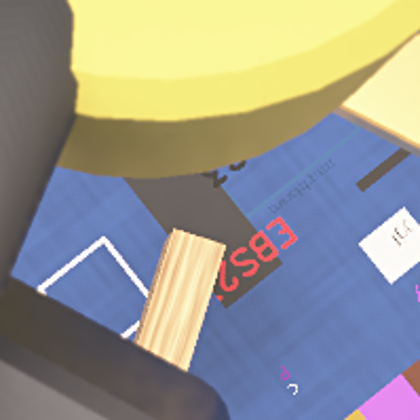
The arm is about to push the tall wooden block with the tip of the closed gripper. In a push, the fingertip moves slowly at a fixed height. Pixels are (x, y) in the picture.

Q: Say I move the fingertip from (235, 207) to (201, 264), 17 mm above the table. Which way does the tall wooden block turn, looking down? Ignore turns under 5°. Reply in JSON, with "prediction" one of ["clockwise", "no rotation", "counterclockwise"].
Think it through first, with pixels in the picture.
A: In the picture, it goes mostly down.
The center of mass is at (169, 320).
The push's line passes through the center of mass.
Pushing down, through the center of mass, slides it with almost no turn.
Answer: {"prediction": "no rotation"}
